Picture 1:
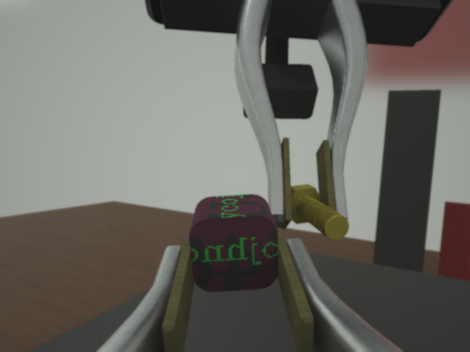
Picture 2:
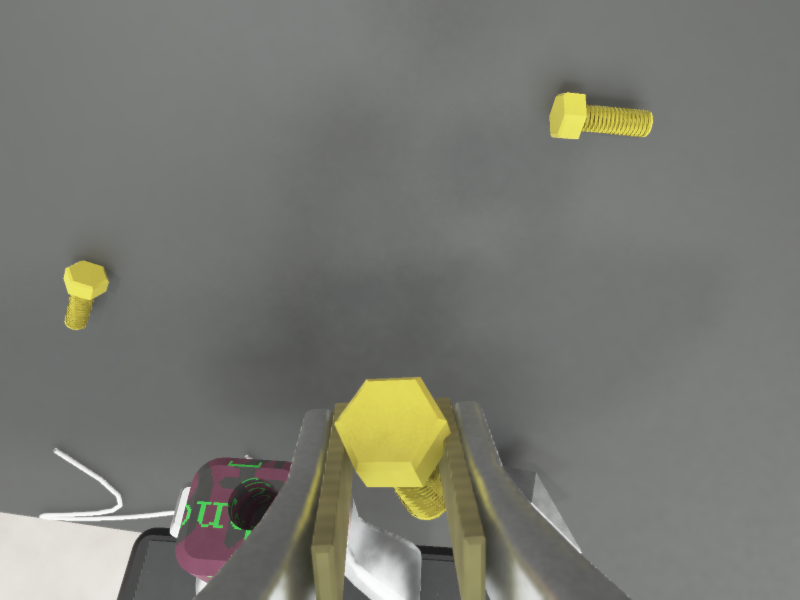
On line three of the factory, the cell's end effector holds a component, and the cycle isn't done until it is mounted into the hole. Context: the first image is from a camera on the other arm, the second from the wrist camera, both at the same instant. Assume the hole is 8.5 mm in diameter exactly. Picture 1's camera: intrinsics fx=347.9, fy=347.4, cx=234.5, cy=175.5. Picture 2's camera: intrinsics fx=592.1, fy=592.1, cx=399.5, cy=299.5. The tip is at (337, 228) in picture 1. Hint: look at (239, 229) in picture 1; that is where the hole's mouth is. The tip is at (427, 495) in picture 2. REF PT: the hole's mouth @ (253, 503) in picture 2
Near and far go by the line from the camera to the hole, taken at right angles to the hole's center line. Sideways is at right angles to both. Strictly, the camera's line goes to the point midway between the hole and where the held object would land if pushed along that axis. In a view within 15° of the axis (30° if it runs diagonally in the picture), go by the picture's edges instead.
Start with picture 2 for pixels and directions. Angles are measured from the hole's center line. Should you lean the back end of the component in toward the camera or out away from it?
toward
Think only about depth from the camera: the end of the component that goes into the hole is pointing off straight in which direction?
Toward the camera
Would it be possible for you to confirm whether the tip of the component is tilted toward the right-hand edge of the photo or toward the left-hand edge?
It is tilted toward the right-hand edge.
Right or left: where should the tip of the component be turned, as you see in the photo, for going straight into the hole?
left
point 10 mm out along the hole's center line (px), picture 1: (238, 216)
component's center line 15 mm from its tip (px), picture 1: (314, 212)
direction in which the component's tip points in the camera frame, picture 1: [0.22, 0.21, -0.95]
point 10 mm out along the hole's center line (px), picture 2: (238, 485)
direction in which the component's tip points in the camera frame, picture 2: [0.21, 0.59, 0.78]
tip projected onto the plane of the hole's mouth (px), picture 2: (427, 499)
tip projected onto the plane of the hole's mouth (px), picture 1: (339, 231)
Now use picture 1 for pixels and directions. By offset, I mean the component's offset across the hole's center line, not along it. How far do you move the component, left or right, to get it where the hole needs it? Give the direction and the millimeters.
25.7 mm left
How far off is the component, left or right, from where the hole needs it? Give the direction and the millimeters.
25.7 mm right
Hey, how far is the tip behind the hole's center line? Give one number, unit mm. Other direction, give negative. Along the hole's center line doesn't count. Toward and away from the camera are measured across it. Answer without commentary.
+12.2
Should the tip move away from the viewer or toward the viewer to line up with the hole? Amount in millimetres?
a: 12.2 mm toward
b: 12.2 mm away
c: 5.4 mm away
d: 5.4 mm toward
a
